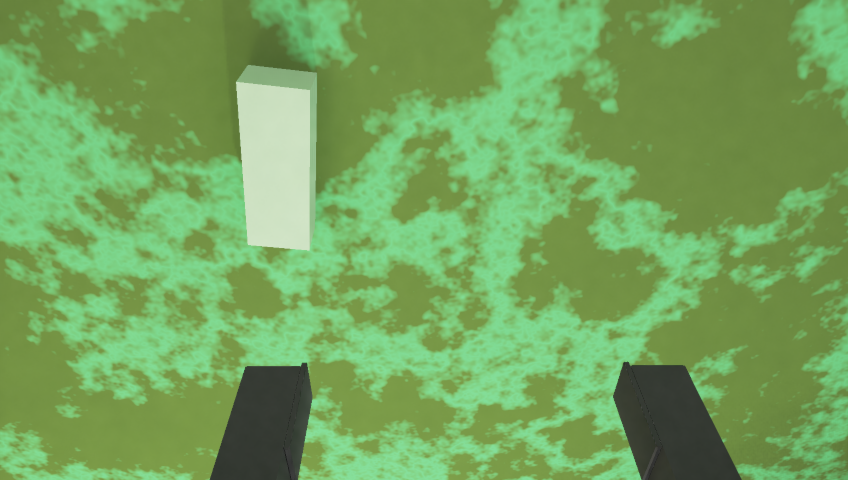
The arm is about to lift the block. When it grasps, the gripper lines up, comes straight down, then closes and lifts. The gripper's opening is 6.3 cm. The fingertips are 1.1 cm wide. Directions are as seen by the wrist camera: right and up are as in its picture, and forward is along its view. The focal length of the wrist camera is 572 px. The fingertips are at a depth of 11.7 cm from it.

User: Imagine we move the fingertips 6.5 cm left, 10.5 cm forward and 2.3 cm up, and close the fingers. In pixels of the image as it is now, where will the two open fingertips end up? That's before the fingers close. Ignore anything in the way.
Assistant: [196, 254] and [359, 254]

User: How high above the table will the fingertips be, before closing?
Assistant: 1.9 cm

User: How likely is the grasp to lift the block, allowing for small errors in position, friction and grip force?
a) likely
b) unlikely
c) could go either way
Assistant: b
